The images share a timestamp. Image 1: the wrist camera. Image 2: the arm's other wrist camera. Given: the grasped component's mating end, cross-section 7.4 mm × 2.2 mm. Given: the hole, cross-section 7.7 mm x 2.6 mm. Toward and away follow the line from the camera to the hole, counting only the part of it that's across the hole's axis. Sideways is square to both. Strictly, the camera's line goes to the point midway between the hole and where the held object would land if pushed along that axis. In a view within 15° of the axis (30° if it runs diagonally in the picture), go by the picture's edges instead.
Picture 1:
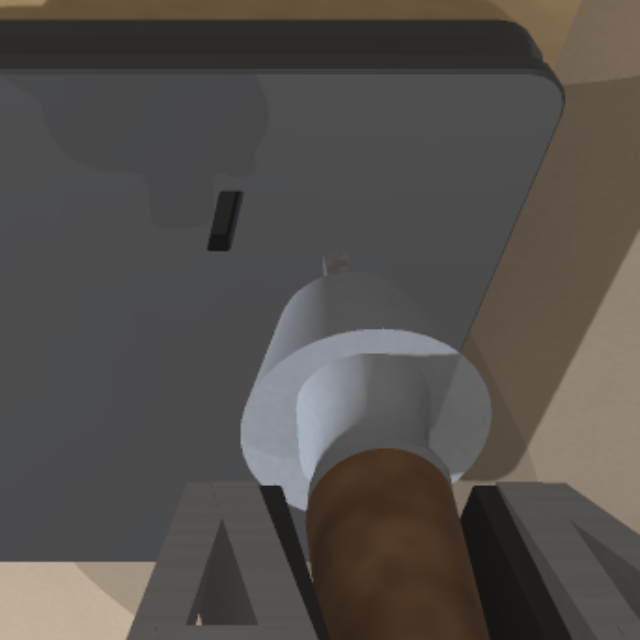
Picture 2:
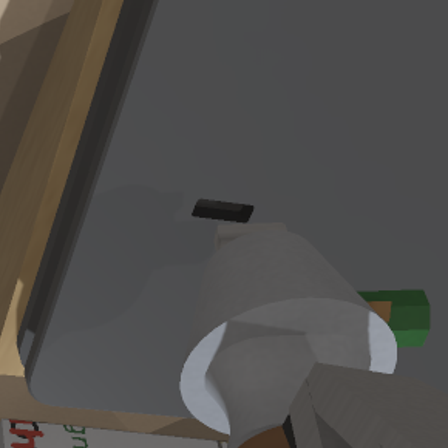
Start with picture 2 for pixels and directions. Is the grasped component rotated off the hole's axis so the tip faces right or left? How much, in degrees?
Right, 9°

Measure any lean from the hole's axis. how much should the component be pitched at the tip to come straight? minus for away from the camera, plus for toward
-2°

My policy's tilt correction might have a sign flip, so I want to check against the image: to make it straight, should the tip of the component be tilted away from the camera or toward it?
The tip should be tilted away from the camera.

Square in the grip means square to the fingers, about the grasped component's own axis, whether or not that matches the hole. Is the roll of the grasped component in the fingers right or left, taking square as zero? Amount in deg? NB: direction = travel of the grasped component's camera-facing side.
Left, 15°

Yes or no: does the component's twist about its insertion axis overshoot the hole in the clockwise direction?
No

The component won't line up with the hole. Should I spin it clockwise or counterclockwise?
Spin it 15° clockwise.

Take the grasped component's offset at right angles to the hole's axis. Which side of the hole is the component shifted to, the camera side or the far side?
The camera side, 8.3 mm.
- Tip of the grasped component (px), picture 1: (336, 284)
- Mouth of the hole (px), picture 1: (225, 221)
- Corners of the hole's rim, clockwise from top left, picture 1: (219, 190), (244, 190), (230, 251), (206, 251)
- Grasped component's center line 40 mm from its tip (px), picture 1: (393, 593)
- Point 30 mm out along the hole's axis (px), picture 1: (280, 423)
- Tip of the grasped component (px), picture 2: (248, 231)
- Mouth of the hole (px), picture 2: (223, 211)
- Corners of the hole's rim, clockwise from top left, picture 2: (198, 198), (255, 205), (247, 223), (190, 216)
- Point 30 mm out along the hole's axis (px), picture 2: (306, 361)
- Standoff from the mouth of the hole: 16.5 mm
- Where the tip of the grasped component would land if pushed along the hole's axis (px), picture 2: (206, 157)
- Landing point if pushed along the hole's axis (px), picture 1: (300, 181)
